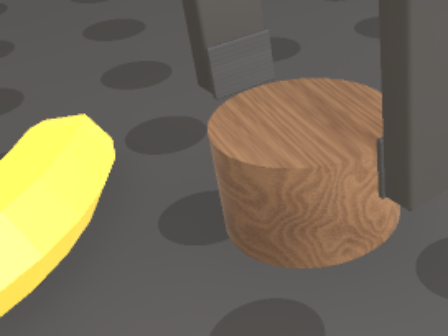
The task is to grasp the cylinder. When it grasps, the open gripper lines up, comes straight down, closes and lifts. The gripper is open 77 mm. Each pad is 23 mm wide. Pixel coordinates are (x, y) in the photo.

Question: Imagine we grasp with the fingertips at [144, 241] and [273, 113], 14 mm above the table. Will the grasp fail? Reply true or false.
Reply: true
